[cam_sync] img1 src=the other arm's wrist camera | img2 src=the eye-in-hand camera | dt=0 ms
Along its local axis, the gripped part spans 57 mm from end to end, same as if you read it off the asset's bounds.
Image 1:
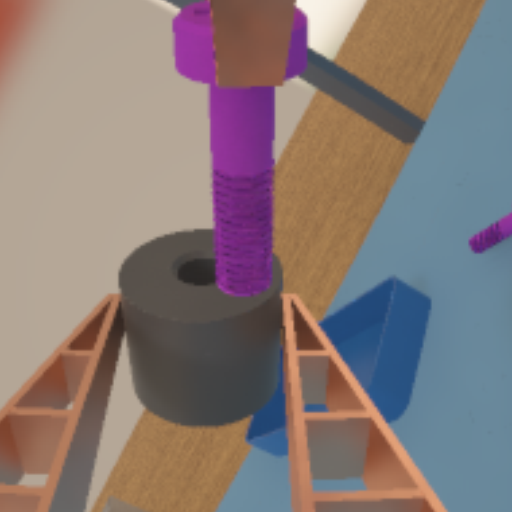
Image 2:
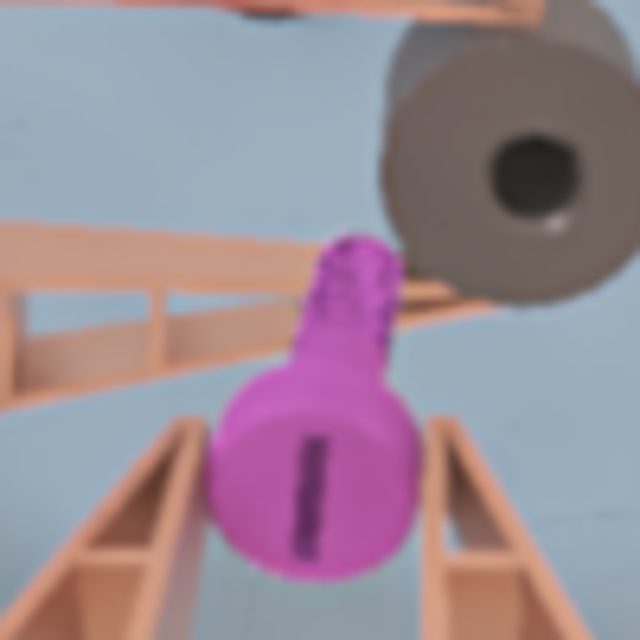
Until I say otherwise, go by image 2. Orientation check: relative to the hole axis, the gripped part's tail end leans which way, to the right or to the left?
left
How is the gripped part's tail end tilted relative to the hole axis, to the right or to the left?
left
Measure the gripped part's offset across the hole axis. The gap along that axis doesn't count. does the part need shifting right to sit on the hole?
yes
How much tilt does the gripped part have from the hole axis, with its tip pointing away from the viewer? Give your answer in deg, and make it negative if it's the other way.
1
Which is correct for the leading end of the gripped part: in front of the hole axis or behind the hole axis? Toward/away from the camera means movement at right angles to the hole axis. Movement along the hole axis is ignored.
behind
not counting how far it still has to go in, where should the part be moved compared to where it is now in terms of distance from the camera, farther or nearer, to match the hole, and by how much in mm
nearer, 7.1 mm
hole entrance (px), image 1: [202, 267]
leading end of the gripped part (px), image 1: [244, 280]
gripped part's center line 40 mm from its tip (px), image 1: [241, 101]
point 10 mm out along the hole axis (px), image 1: [201, 232]
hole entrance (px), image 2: [535, 182]
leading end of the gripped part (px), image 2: [359, 271]
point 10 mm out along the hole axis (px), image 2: [540, 210]
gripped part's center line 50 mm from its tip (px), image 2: [316, 466]
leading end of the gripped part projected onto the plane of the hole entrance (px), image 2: [362, 234]
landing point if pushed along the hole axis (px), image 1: [244, 325]
